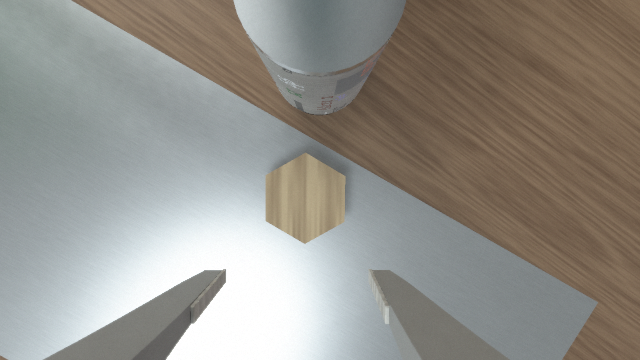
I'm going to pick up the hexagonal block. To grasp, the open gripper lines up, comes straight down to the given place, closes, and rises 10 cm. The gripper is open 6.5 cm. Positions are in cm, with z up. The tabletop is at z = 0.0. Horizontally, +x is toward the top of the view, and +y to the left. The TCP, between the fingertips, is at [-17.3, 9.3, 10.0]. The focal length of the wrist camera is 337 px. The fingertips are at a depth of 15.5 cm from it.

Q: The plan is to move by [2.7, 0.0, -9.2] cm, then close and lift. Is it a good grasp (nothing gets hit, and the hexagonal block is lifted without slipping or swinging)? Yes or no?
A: Yes

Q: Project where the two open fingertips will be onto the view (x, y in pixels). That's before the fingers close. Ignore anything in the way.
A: [261, 195] and [350, 195]

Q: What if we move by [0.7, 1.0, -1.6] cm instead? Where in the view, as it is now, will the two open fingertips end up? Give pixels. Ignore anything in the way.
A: [216, 251] and [344, 251]

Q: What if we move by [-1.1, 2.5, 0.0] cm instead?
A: [173, 298] and [314, 298]

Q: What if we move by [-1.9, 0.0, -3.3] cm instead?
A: [243, 288] and [359, 288]

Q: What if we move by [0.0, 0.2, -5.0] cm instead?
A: [245, 247] and [352, 247]
